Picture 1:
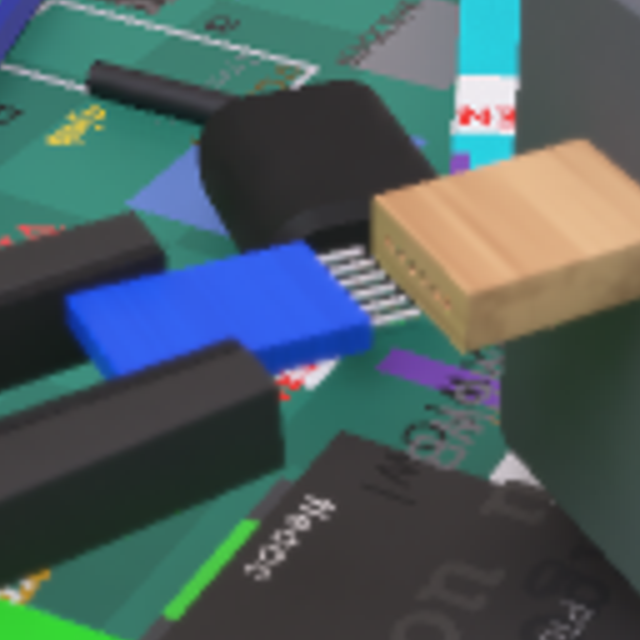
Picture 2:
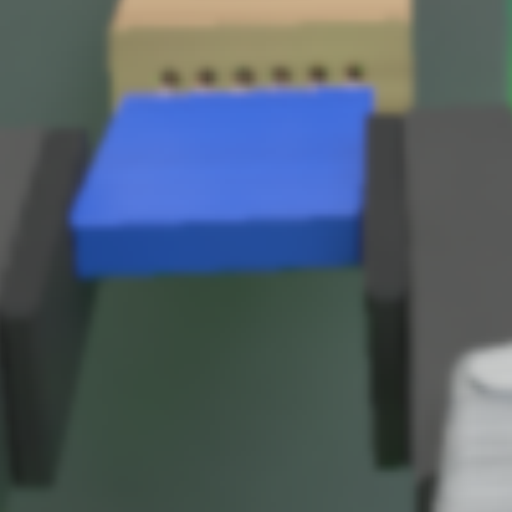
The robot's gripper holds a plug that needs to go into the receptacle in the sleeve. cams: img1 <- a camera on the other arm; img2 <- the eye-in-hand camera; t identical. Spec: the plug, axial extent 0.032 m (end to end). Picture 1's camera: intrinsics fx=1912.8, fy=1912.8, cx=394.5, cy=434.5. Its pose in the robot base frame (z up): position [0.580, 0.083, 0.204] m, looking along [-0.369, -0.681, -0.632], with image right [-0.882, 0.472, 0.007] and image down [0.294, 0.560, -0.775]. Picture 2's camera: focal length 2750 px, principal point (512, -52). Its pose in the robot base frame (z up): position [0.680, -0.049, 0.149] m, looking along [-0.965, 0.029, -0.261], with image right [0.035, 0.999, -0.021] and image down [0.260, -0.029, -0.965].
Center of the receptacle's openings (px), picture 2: (261, 77)
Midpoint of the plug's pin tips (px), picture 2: (257, 92)
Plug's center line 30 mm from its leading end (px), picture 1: (115, 348)
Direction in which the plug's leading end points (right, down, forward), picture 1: [0.89, -0.25, 0.39]
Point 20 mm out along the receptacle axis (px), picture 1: (242, 326)
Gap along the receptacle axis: 3.3 mm

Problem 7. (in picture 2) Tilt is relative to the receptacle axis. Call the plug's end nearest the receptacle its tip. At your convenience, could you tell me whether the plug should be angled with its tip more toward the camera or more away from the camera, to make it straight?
Toward
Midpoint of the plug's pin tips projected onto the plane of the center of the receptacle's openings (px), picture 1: (416, 272)
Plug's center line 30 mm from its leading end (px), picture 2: (219, 233)

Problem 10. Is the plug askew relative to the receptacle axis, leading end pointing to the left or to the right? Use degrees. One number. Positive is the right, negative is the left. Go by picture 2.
1.4
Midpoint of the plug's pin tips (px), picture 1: (388, 281)
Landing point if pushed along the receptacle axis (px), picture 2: (259, 77)
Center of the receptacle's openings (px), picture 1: (417, 273)
